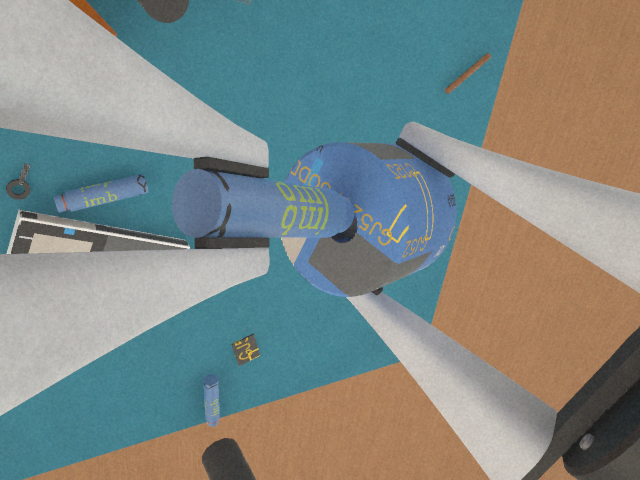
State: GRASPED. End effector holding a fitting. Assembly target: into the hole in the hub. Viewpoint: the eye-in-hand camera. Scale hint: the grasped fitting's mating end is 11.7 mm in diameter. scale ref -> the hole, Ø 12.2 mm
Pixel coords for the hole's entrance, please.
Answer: (340, 223)
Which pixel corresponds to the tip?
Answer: (338, 214)
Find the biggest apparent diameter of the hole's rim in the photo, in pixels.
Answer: 38 px
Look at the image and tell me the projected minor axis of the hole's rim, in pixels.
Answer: 32 px
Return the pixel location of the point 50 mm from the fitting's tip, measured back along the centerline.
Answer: (231, 206)
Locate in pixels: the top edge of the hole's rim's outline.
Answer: (337, 204)
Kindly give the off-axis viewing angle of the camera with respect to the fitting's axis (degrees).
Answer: 30°
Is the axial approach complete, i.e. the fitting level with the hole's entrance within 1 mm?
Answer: yes
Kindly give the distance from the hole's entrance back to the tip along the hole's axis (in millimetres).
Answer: 0.9 mm
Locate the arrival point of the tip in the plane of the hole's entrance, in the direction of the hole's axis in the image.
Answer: (340, 213)
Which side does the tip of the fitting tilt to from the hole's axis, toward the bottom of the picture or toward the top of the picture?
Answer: down
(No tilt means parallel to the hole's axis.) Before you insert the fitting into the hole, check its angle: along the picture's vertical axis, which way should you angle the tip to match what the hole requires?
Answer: Up
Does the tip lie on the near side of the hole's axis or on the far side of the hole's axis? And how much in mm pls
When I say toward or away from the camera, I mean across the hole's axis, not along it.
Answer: near side, 0.5 mm
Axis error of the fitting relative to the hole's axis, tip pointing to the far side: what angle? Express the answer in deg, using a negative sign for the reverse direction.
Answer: 5
